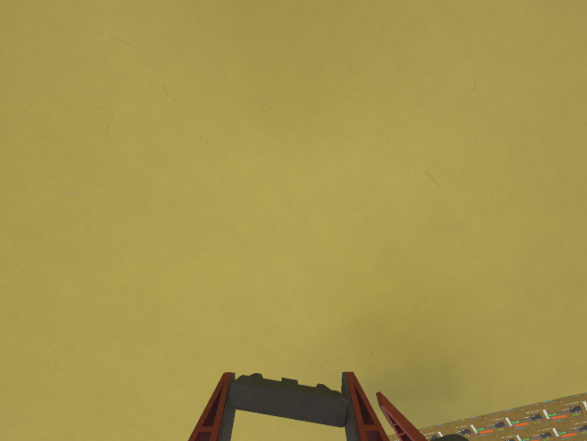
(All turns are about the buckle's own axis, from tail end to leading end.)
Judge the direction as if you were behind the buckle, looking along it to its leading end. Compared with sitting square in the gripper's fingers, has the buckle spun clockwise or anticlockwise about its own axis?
clockwise

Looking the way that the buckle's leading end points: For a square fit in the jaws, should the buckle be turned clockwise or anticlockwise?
anticlockwise
